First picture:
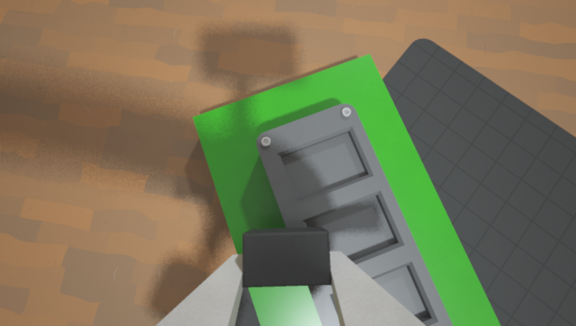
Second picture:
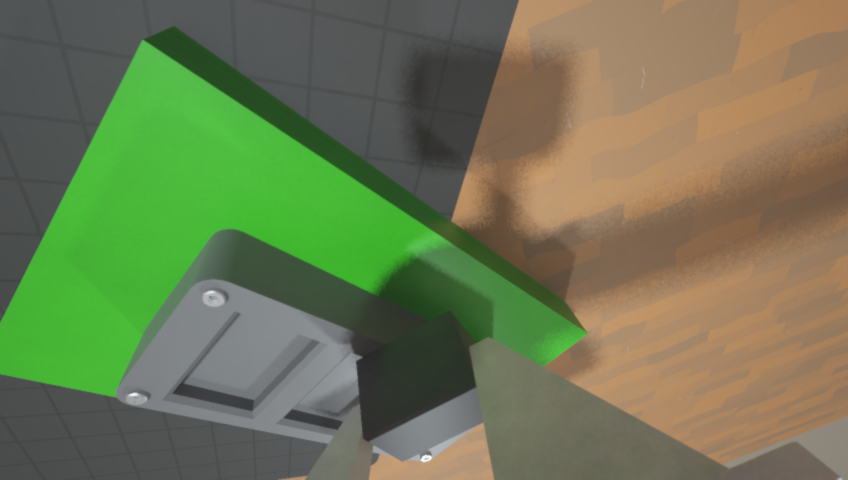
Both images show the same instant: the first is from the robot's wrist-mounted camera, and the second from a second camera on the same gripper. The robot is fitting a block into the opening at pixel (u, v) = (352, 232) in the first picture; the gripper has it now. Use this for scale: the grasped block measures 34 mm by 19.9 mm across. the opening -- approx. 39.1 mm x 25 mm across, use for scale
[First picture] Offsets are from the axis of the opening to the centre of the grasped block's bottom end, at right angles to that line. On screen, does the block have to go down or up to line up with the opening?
Up
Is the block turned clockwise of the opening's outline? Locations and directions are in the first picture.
Yes.
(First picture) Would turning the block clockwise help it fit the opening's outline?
No.
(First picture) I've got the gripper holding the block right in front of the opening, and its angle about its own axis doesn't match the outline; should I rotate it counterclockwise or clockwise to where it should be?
Rotate it 18.9° counterclockwise.
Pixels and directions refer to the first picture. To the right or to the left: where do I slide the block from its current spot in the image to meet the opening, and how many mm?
To the right, 31.8 mm
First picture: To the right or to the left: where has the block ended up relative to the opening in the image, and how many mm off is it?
To the left, 31.8 mm
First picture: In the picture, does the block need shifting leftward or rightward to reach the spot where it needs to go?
It needs shifting rightward.
